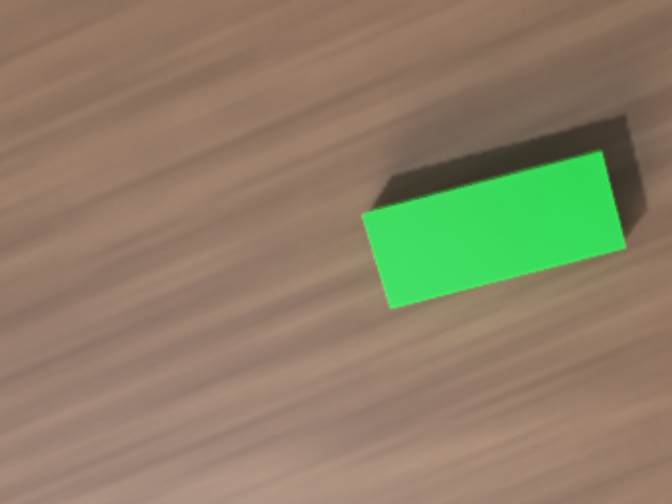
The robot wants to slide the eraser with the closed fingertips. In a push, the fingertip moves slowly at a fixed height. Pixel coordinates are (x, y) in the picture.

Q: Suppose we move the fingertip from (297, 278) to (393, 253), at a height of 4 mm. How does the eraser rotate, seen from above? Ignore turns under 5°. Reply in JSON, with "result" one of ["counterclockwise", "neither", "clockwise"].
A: {"result": "neither"}
